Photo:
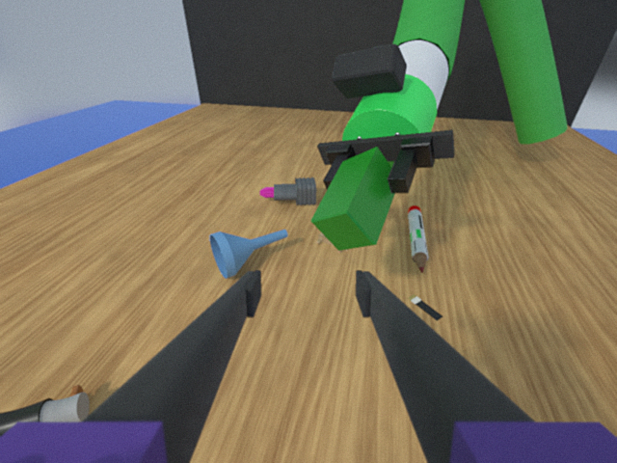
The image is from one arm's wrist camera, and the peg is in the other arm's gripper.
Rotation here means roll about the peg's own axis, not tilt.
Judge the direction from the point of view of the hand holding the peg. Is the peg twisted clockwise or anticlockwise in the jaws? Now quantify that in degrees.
Clockwise, 20°
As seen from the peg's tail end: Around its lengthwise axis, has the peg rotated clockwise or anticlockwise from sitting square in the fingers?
Clockwise
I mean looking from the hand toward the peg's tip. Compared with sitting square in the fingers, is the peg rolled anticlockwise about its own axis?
No
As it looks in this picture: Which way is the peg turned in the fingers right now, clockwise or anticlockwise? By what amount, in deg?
Anticlockwise, 20°
